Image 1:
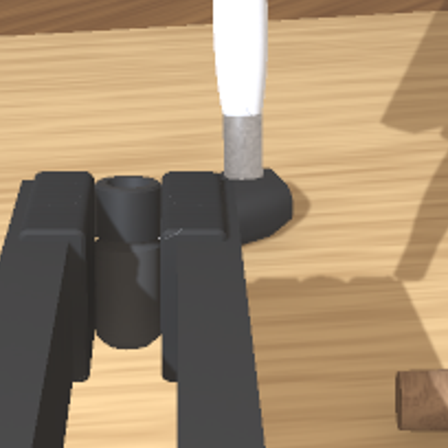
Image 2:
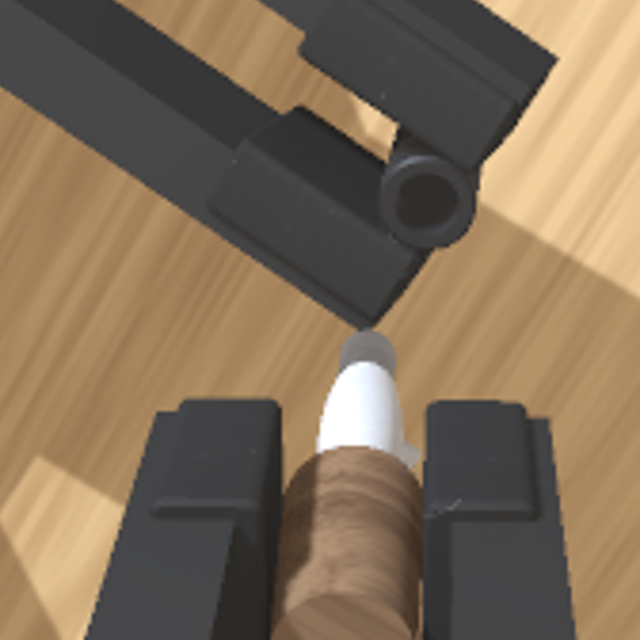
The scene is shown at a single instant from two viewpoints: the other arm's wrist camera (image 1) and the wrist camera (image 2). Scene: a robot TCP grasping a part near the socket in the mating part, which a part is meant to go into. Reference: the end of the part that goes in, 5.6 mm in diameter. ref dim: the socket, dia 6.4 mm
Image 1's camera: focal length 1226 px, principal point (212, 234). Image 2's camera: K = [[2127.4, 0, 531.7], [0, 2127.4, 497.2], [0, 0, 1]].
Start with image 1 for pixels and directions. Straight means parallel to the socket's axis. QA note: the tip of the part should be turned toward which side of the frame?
Left
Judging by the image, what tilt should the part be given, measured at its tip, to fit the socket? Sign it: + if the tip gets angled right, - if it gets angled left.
-2°
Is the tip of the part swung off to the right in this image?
Yes.
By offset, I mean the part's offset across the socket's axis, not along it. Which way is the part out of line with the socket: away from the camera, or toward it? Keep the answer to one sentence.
It is out of line away from the camera.
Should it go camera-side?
Yes.
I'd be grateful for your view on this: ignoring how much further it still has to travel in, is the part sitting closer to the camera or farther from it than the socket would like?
farther
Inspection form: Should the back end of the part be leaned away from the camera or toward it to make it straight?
The back end should be leaned 2° toward the camera.
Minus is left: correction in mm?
-16.6 mm
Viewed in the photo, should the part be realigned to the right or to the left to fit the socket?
Left
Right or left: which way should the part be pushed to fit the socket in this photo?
It should be pushed to the left.
